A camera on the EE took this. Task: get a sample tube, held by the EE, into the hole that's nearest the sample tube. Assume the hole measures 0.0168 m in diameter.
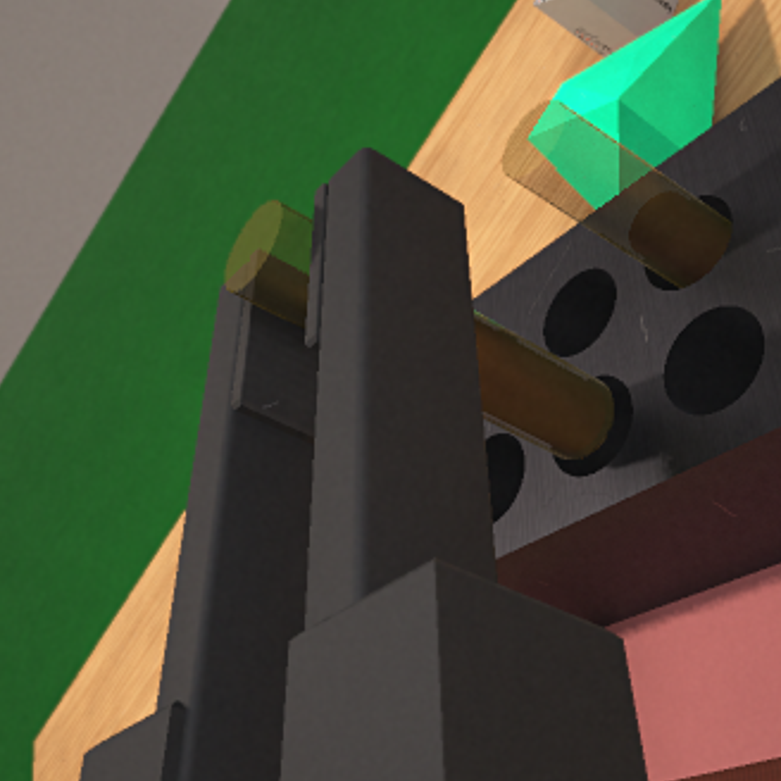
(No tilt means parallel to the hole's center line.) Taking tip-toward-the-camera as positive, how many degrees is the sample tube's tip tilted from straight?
-2 degrees
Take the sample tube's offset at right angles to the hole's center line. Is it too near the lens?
Yes
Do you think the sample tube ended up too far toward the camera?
Yes
